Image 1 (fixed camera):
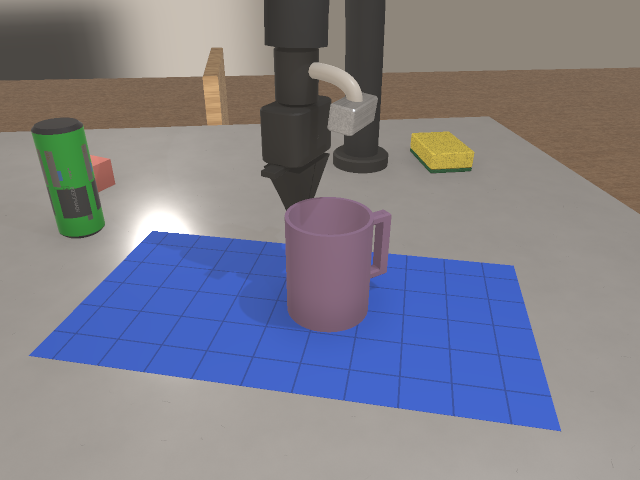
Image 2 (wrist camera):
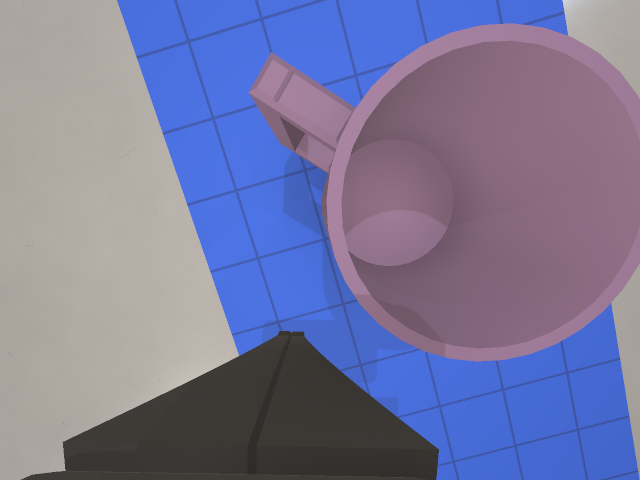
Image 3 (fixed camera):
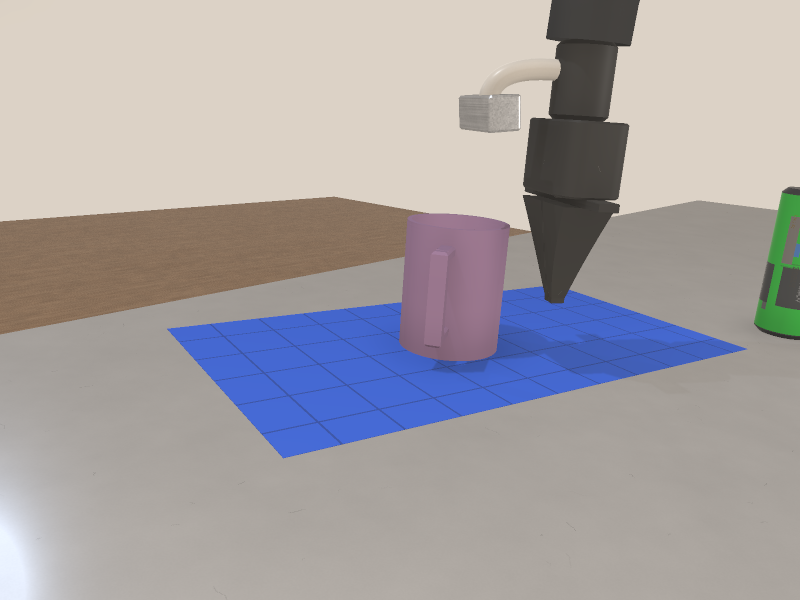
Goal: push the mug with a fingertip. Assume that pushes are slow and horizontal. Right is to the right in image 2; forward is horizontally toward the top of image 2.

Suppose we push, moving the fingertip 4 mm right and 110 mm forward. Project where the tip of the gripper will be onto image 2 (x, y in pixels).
(298, 73)

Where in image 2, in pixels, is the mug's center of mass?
(401, 196)

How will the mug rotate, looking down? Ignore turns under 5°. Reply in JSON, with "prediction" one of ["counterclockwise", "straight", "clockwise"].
{"prediction": "clockwise"}

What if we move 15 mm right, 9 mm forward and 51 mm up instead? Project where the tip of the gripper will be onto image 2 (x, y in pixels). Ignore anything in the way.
(330, 406)

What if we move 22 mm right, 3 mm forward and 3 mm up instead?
(342, 339)

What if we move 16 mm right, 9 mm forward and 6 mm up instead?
(329, 328)
